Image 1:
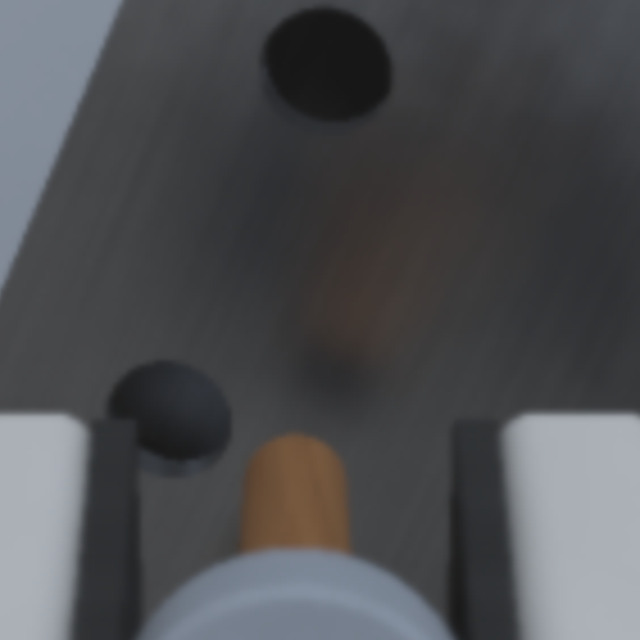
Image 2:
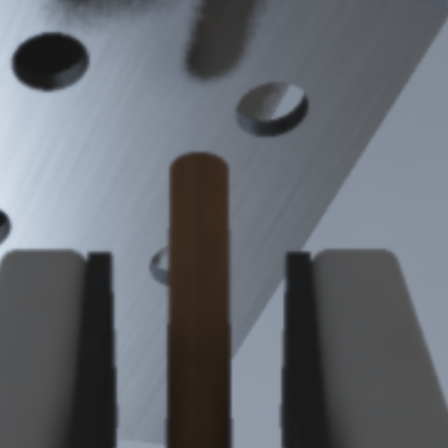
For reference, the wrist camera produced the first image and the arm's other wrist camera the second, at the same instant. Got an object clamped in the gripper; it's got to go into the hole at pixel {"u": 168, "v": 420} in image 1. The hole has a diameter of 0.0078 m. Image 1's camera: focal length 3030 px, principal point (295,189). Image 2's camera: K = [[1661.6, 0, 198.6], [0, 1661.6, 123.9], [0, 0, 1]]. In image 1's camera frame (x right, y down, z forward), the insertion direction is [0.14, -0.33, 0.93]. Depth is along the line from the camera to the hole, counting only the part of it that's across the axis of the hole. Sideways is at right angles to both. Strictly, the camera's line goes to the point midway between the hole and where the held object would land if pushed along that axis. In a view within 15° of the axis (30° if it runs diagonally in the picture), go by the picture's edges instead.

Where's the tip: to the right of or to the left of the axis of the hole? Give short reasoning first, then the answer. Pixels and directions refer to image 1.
Tip at (294,485), hole at (168,420)
Gap along the axis ≈ 7.7 mm
Pushed straight in, it lands at (313,431)
Its miss has a component of 138.4 px to the right
Scale that way ≈ 16.72 px/mm
Offset = 138.4 / 16.72 = 8.3 mm
Answer: Right
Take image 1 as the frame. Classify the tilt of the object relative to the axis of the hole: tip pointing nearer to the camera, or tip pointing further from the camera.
Further
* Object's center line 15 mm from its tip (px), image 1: (294,561)
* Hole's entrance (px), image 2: (272,110)
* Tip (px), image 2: (199,169)
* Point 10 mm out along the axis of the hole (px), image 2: (289,177)
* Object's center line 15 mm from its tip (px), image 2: (199,299)
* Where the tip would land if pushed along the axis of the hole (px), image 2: (188,117)
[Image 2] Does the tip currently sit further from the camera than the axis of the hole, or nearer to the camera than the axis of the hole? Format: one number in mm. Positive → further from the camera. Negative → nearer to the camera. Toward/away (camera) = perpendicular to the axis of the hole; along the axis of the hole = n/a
-1.7
